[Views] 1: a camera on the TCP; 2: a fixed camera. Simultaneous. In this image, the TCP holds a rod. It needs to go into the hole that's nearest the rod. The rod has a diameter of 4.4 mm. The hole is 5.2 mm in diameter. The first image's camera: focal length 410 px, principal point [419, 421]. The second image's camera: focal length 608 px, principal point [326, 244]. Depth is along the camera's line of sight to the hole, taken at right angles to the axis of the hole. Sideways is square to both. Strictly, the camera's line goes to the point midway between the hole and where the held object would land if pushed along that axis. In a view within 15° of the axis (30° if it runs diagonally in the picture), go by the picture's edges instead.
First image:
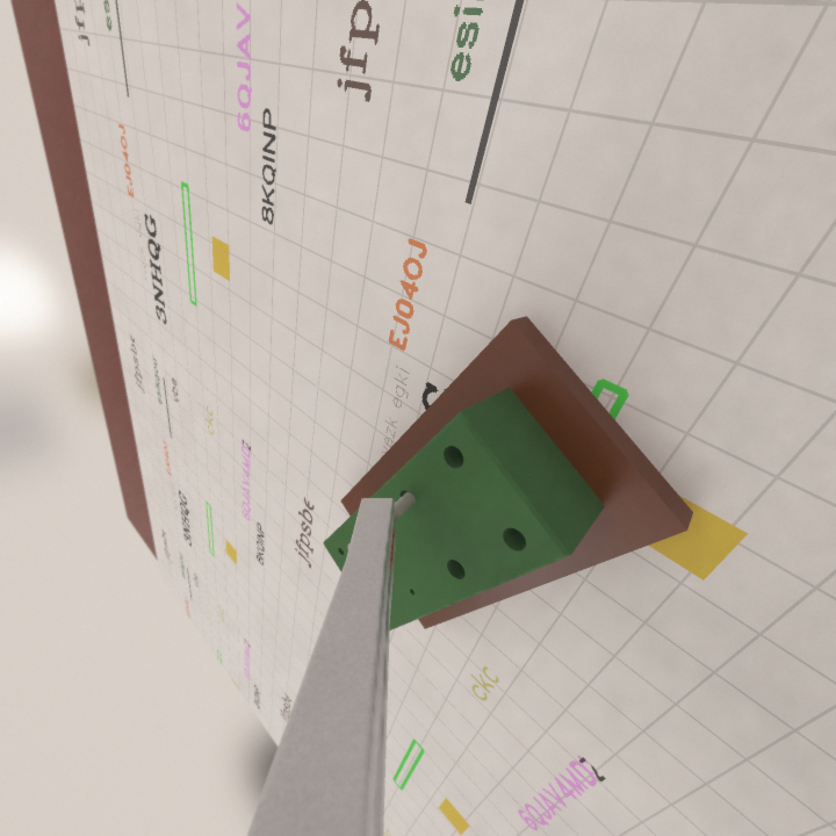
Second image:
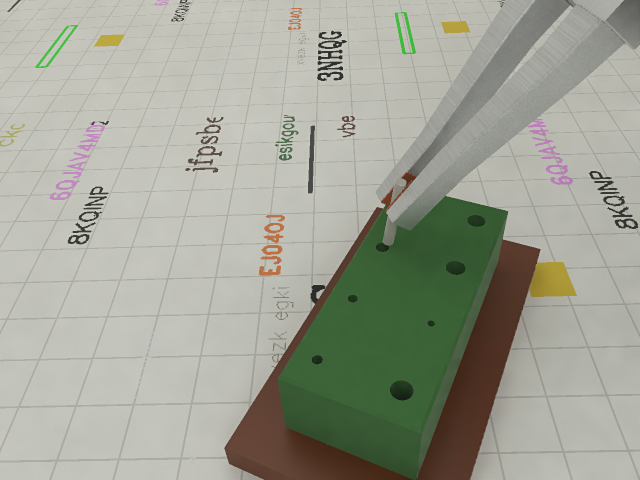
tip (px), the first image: [410, 497]
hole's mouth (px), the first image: [405, 497]
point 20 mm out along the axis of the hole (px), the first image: [364, 524]
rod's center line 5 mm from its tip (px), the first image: [402, 505]
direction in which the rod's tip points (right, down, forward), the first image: [0.53, -0.36, 0.76]
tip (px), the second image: [388, 242]
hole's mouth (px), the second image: [382, 247]
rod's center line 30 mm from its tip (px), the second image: [401, 181]
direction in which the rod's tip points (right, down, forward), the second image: [-0.09, 0.72, 0.69]
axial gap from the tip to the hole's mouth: 1 mm
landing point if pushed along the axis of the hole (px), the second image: [387, 243]
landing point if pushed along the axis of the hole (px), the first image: [411, 496]

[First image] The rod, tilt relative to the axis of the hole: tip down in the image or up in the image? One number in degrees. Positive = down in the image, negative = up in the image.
-7

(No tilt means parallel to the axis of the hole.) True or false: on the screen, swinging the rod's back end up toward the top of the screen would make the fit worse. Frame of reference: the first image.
False

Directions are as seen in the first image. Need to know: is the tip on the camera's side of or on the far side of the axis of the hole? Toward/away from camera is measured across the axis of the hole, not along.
camera's side

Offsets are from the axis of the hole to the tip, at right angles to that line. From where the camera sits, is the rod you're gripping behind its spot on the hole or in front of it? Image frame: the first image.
In front

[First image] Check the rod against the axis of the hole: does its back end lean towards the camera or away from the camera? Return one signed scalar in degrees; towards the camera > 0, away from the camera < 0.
+3

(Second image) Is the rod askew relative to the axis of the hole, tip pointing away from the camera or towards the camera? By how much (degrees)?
0°
